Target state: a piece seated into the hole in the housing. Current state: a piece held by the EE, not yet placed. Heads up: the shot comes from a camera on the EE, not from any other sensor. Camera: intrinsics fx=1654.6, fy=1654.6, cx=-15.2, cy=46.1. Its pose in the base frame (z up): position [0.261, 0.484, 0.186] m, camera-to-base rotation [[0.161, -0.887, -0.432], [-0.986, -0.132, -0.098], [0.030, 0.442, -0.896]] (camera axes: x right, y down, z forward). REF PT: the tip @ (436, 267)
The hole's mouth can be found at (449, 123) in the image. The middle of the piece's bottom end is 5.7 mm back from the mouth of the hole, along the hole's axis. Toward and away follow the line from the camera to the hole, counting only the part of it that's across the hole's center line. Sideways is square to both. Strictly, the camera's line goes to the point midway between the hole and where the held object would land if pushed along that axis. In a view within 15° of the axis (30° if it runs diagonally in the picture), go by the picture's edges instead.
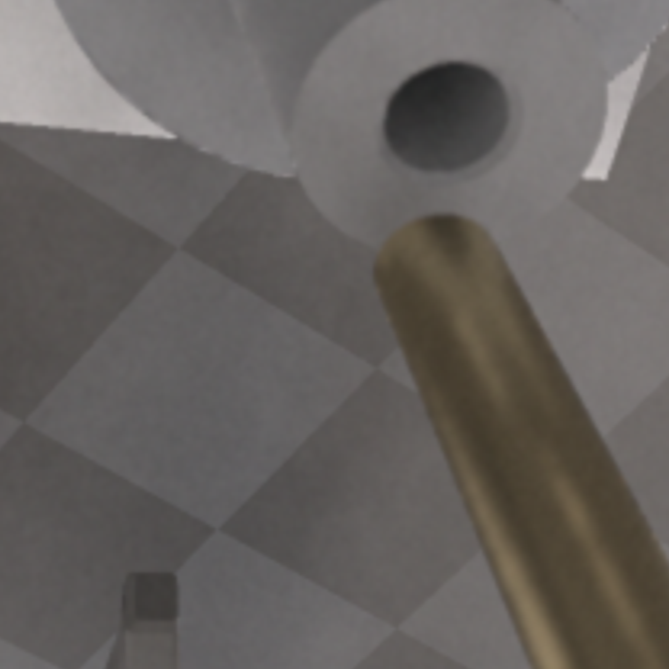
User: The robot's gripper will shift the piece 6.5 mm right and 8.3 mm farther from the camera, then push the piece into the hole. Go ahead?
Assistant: Not yet. That move goes the wrong way. Shift the piece 6.5 mm right and 8.3 mm closer to the camera. Then guide it straight in.
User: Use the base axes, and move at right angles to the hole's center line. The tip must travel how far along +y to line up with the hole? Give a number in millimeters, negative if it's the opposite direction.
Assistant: 0.3
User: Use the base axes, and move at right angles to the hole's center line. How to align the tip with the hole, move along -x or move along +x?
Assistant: +x
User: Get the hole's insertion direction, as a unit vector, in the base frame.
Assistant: [0.00, 0.00, -1.00]
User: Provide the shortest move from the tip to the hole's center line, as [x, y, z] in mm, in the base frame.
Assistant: [10.6, 0.3, 0.0]
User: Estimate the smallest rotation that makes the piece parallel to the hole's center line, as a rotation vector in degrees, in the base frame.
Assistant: [1, 0, 0]
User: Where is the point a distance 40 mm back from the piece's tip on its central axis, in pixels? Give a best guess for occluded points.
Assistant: (609, 633)
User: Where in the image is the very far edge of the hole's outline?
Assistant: (473, 170)
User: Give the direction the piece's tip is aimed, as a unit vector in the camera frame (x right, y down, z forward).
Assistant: [-0.02, -0.44, 0.90]
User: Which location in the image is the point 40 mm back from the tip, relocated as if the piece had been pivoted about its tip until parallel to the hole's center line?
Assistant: (615, 635)
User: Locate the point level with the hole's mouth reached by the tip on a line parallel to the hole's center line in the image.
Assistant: (417, 230)
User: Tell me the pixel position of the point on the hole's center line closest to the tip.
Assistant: (469, 157)
